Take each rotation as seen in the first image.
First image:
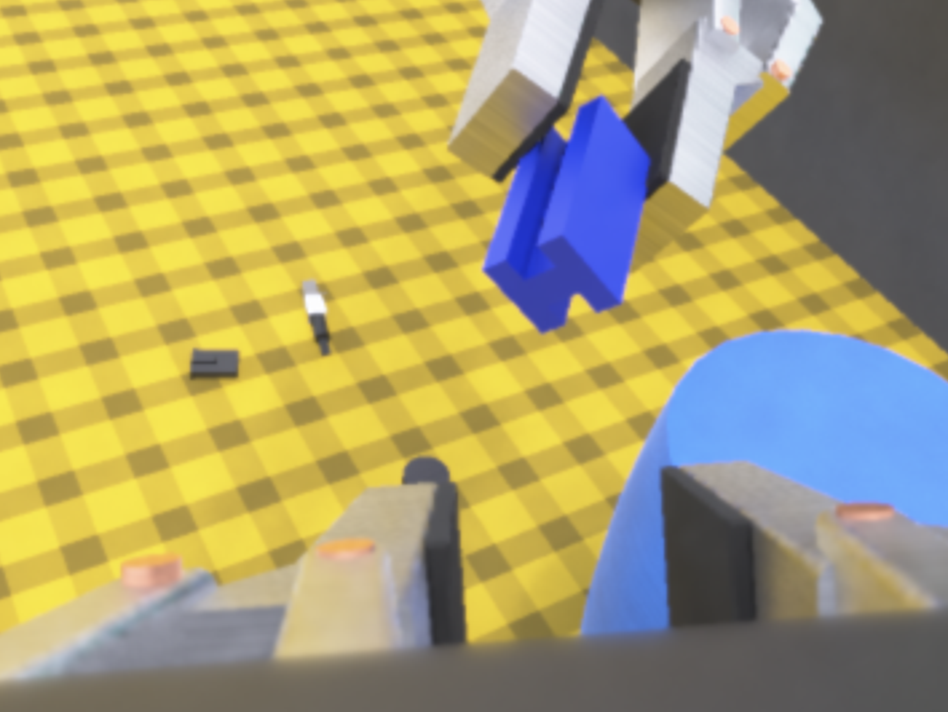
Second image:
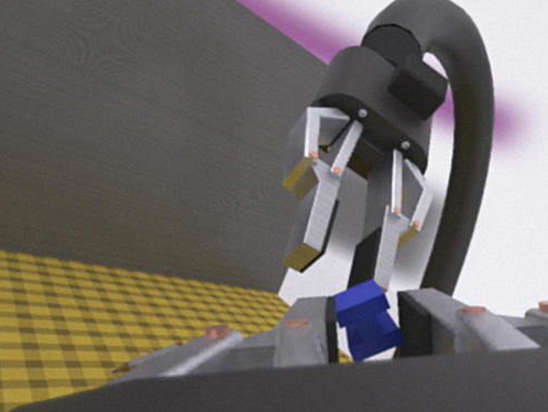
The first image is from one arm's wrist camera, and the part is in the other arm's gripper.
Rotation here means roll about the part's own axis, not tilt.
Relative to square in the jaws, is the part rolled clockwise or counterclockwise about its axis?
Clockwise
